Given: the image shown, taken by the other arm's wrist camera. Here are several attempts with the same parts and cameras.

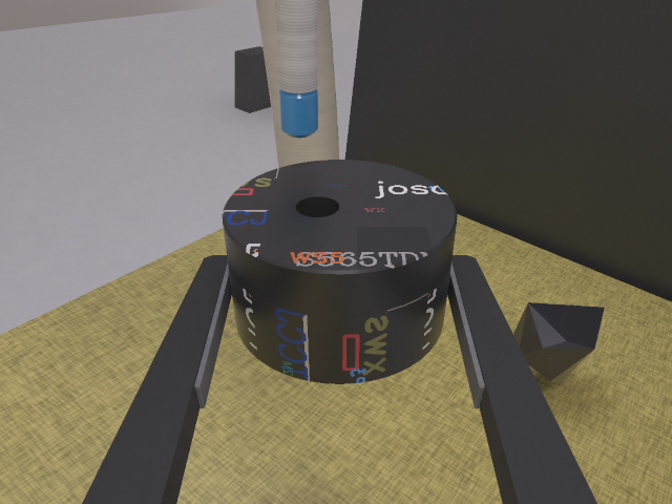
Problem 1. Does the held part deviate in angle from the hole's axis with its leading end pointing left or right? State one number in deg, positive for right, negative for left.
-1.0
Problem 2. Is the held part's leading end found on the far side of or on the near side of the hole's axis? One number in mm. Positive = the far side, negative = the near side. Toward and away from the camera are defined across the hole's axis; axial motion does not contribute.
+18.7
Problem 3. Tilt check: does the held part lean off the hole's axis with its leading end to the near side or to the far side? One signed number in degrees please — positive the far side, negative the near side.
+2.7
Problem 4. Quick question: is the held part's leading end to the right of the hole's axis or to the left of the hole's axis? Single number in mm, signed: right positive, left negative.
-3.1
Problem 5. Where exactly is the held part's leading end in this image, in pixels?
(299, 132)
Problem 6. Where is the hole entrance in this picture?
(317, 206)
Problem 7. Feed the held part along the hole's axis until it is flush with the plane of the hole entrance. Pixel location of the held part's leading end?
(300, 166)

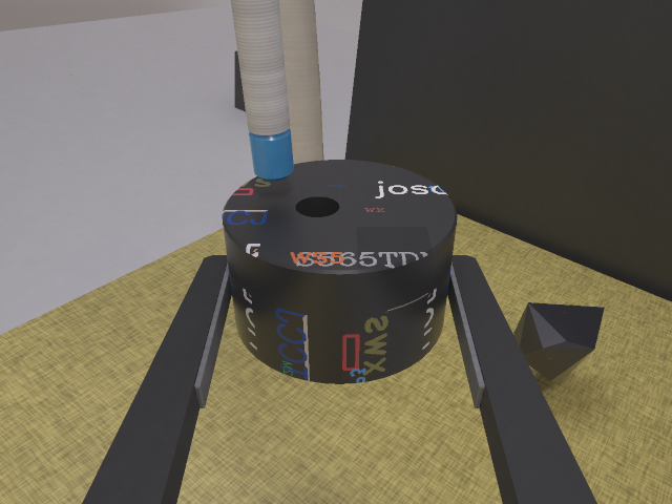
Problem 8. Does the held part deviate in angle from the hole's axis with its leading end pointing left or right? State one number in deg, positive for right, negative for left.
+2.1
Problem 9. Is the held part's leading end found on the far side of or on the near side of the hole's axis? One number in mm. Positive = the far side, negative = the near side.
+6.1
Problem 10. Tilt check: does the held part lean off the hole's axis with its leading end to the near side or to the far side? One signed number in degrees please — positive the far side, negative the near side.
+2.0
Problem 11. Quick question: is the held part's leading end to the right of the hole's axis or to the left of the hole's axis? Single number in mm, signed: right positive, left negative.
-7.9
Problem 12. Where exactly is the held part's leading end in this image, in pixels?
(274, 174)
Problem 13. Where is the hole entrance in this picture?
(317, 206)
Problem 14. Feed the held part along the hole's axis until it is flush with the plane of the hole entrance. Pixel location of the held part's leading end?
(275, 193)

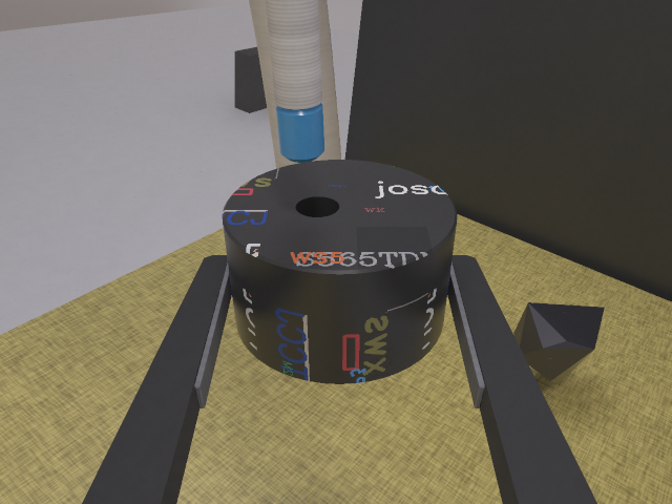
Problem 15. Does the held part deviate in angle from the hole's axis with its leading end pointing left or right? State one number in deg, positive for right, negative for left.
+1.7
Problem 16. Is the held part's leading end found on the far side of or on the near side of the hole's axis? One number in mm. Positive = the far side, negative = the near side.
-3.2
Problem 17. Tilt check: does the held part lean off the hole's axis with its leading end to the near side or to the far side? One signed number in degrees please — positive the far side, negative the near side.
+2.0
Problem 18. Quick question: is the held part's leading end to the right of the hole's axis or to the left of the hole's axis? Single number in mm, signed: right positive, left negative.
-2.4
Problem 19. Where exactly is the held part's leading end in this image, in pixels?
(302, 155)
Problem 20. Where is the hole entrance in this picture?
(317, 206)
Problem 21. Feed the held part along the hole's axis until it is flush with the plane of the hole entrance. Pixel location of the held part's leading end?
(305, 215)

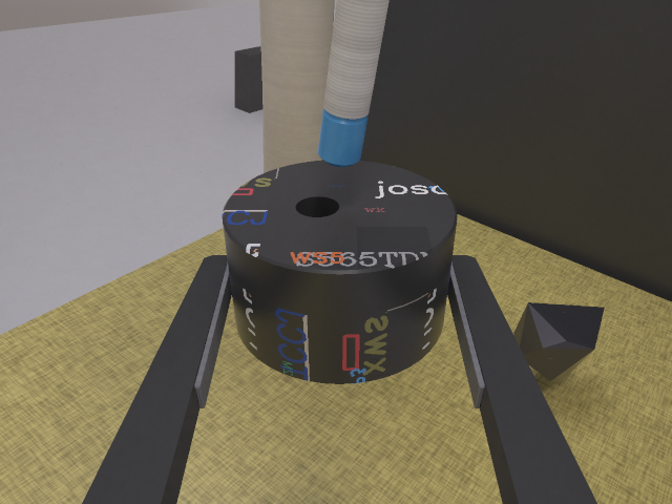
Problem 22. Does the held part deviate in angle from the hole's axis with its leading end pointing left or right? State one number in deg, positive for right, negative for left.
-7.7
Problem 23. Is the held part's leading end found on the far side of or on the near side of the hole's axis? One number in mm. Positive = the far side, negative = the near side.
-0.8
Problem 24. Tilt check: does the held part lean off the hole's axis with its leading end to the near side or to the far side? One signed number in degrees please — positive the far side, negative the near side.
+6.0
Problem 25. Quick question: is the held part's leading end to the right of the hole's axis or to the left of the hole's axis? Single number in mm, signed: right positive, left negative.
+4.0
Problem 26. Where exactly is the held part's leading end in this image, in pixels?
(338, 159)
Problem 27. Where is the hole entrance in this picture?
(317, 206)
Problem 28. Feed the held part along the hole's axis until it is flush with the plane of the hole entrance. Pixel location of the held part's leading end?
(338, 208)
